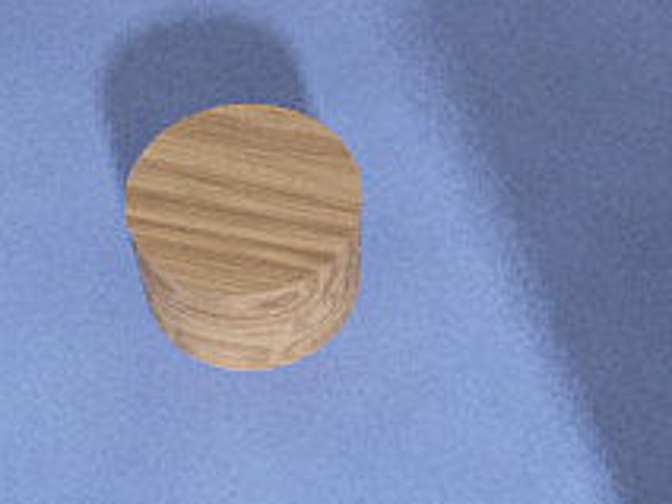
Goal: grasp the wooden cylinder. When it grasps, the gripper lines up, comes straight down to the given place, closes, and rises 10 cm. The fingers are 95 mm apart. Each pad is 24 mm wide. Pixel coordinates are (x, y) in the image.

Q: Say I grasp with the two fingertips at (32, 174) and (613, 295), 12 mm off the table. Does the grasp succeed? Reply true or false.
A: true
